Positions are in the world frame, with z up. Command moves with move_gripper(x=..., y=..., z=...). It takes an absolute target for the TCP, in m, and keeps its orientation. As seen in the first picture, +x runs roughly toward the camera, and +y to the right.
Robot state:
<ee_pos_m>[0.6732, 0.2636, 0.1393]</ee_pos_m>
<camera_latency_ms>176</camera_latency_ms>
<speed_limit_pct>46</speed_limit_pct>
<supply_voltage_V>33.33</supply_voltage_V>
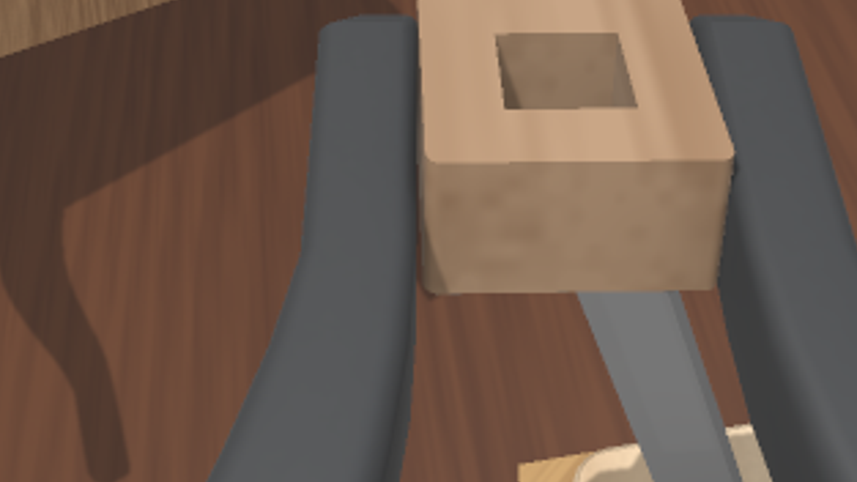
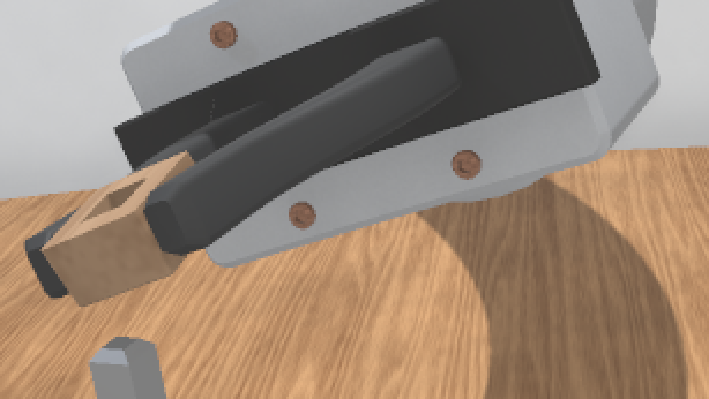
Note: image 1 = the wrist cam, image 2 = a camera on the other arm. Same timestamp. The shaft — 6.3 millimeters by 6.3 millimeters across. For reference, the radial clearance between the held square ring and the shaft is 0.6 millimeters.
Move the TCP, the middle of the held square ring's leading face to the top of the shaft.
move_gripper(x=0.6638, y=0.2645, z=0.1316)

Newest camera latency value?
176 ms
